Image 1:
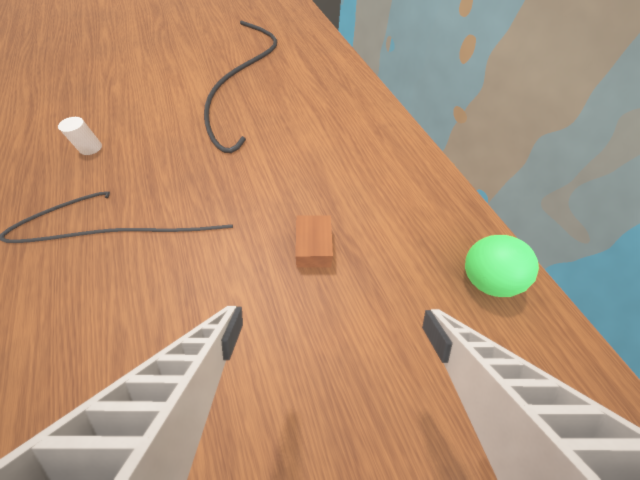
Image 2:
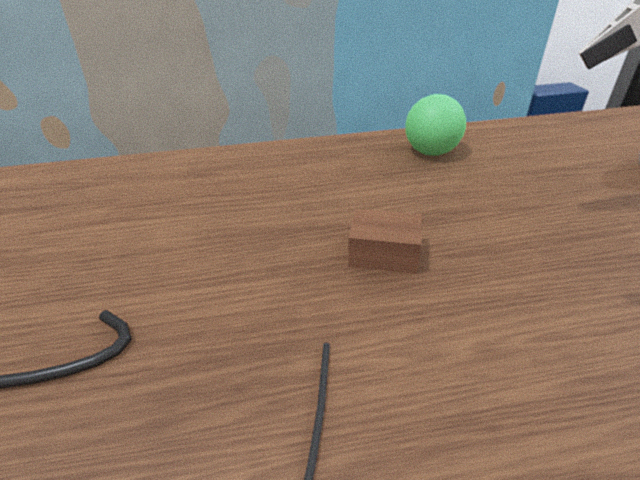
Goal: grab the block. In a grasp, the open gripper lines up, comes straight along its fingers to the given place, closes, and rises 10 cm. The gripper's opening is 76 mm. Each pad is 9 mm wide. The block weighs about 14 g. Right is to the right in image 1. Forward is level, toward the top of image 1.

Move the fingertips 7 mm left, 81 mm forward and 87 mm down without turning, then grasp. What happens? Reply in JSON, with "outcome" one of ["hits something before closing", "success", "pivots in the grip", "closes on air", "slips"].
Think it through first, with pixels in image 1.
Open fingertips: (269, 246) and (361, 248)
Their height above the table: 10 mm
Way in: clear.
The fingers overlap it by 18 mm from their tips.
Width at the pads: 28 mm
Once gripped, the pads press on it head-on.
Weight: about 14 g
Center of mass: (313, 241)
The pads can hold that.
Answer: {"outcome": "success"}
